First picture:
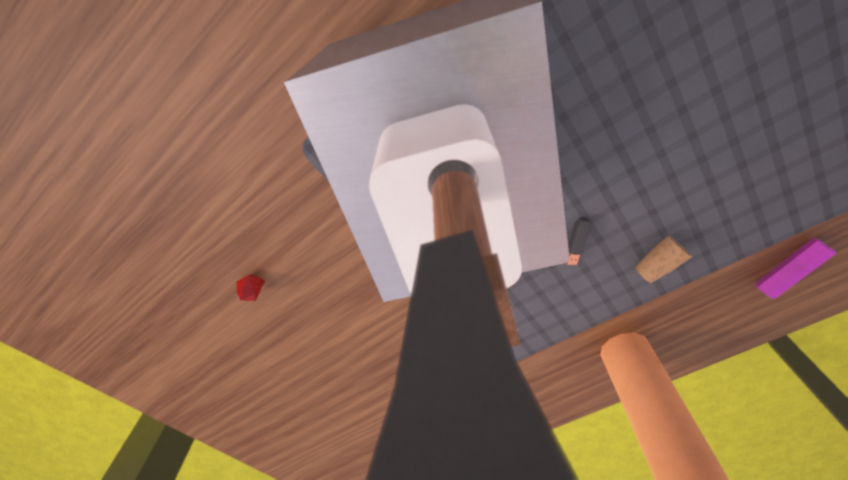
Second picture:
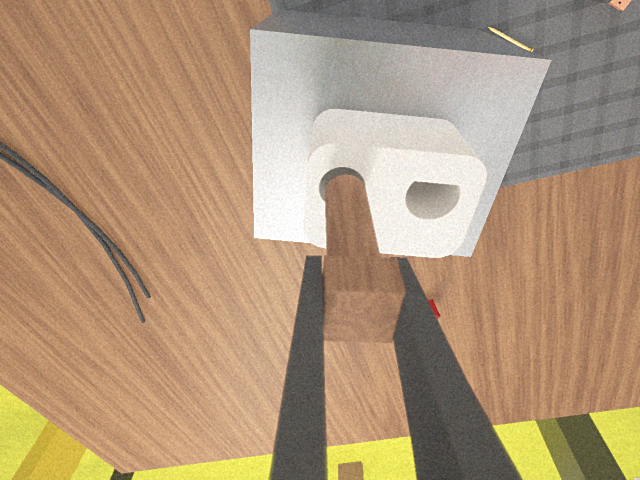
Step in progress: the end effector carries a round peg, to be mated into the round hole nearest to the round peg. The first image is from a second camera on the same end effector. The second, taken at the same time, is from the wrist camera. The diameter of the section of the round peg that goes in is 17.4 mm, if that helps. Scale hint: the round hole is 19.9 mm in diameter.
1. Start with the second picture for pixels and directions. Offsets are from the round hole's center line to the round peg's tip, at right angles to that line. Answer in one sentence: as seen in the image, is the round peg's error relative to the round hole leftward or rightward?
Its error is rightward.
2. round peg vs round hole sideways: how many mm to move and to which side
1.3 mm, left
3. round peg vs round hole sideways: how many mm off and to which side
1.3 mm, right
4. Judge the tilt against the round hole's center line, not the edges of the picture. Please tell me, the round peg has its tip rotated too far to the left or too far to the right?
Too far to the left.
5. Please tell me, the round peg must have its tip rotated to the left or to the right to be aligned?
To the right.
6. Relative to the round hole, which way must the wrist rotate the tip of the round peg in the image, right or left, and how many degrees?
Right, 2 degrees
